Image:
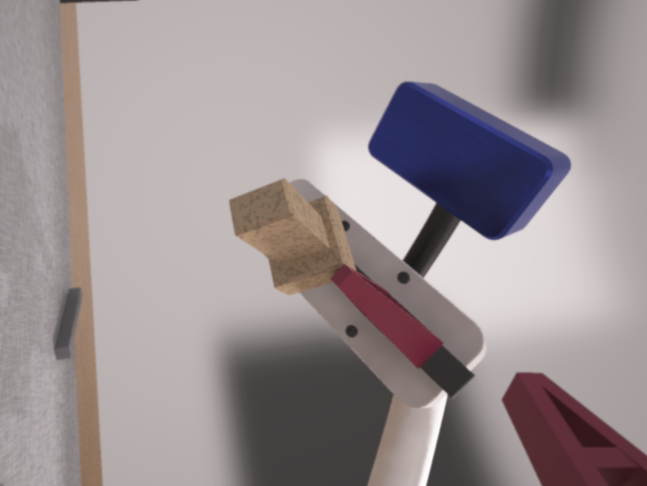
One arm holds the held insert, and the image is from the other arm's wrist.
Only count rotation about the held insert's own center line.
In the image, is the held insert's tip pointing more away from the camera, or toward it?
toward
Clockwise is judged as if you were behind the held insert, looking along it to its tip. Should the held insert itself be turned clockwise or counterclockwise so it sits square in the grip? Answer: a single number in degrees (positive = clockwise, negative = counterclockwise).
30
